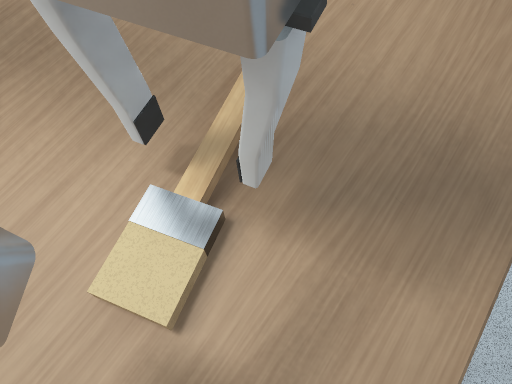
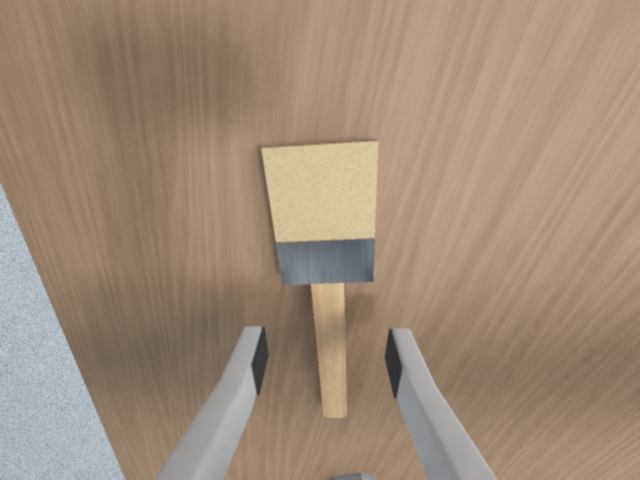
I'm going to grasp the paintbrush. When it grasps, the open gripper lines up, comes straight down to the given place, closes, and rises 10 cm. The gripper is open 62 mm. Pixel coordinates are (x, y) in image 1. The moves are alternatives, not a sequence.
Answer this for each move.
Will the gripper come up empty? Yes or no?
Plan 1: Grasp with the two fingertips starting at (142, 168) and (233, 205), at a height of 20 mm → Yes
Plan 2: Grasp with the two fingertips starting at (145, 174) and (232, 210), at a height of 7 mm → No
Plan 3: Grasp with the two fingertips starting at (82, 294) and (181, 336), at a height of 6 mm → No
